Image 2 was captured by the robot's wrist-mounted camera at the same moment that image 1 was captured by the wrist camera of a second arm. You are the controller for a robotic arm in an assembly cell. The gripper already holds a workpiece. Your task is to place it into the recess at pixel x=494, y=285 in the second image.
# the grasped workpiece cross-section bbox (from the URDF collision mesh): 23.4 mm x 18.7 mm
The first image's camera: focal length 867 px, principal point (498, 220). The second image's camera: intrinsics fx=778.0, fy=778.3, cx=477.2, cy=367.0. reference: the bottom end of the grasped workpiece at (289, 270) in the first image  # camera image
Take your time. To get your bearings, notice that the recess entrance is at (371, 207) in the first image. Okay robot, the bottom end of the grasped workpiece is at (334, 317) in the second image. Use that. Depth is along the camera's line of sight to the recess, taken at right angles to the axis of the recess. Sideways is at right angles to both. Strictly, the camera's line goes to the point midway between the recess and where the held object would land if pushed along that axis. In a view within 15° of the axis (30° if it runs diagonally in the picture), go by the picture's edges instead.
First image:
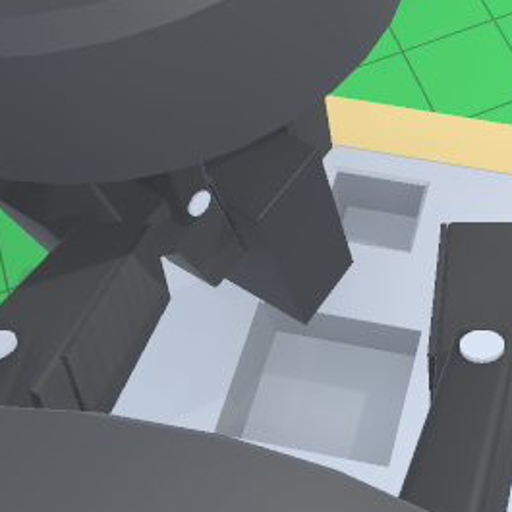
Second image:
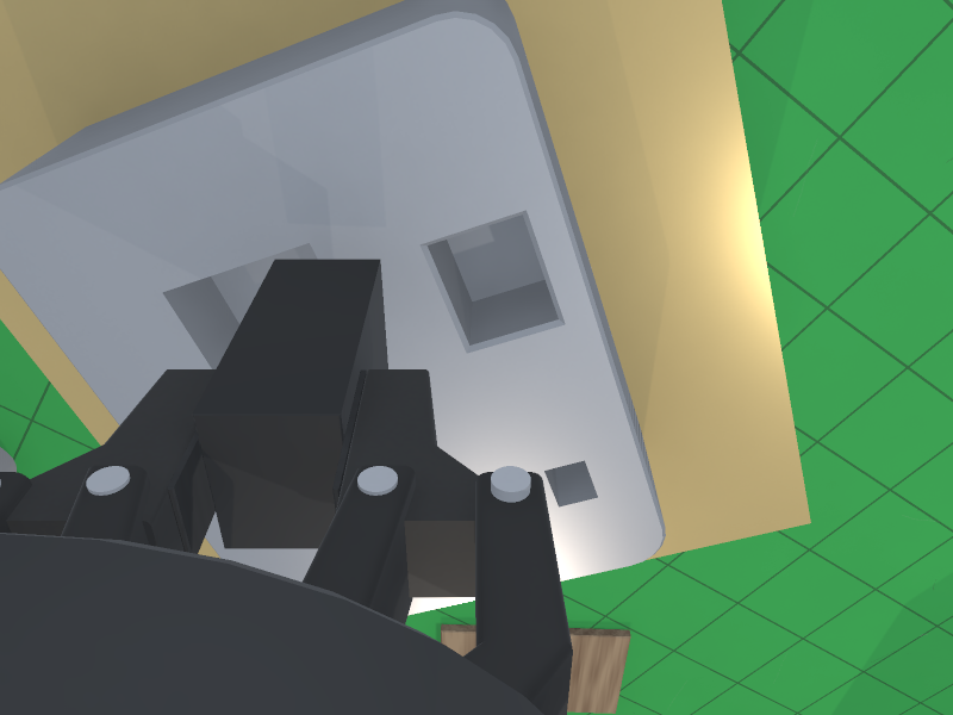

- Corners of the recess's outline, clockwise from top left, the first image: (336, 169), (425, 184), (408, 248), (316, 232)
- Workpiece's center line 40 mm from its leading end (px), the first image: (247, 178)
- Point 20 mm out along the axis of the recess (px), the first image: (362, 168)
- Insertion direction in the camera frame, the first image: [-0.01, 0.47, 0.88]
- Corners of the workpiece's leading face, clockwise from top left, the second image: (275, 258), (380, 258), (388, 370), (291, 370)
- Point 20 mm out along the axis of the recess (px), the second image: (494, 337)
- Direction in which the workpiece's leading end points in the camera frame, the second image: [0.00, -0.53, 0.85]
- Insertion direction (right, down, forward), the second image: [0.02, -0.55, 0.83]
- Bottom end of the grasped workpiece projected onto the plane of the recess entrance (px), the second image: (347, 280)
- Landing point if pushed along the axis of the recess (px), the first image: (301, 295)
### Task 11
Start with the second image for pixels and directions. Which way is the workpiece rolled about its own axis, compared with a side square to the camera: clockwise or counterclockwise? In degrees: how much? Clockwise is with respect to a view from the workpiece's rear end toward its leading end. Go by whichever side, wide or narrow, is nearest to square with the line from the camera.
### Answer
Counterclockwise, 21°
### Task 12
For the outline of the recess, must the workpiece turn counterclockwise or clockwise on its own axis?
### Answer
Counterclockwise
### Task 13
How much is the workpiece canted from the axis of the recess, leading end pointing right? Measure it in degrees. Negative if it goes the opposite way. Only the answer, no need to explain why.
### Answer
-1
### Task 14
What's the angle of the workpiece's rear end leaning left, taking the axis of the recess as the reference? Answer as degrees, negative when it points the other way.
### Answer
-1
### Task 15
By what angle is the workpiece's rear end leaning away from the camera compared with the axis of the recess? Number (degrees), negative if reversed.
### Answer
-2
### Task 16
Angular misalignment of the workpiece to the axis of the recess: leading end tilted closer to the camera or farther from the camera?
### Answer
Farther
